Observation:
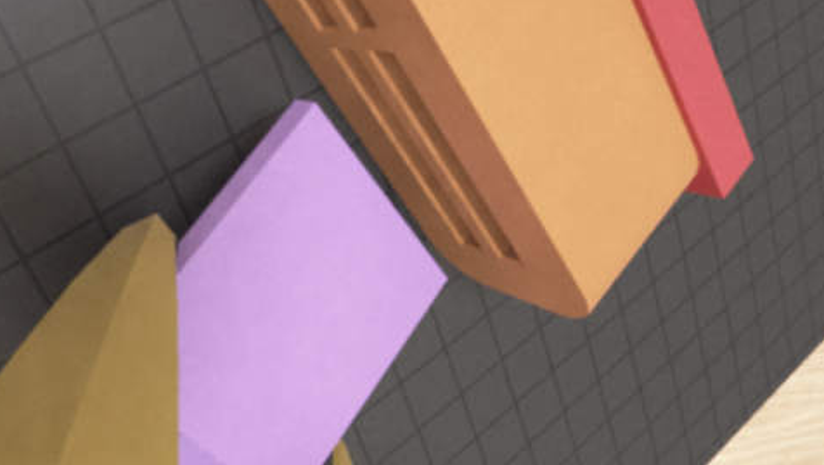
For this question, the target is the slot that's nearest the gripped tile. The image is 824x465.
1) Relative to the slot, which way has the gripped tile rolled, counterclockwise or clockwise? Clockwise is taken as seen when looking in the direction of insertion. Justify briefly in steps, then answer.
Across its leading end, its midline runs from (305, 100) to (438, 274)
Matched to the slot, that would run from (297, 99) to (446, 277)
So it's rolled about 5° clockwise
Answer: Clockwise

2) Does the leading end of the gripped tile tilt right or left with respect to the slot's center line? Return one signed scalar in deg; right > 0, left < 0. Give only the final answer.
-6
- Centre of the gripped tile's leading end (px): (378, 196)
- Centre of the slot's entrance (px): (412, 157)
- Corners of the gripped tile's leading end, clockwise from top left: (296, 98), (315, 102), (447, 278), (428, 271)
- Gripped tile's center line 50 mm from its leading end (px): (218, 413)
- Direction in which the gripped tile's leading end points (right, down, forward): [0.60, -0.75, 0.28]
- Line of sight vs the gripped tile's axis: 71 degrees
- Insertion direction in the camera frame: [0.68, -0.69, 0.26]
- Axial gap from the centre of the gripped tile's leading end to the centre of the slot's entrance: 11.3 mm
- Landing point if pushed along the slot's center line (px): (414, 156)
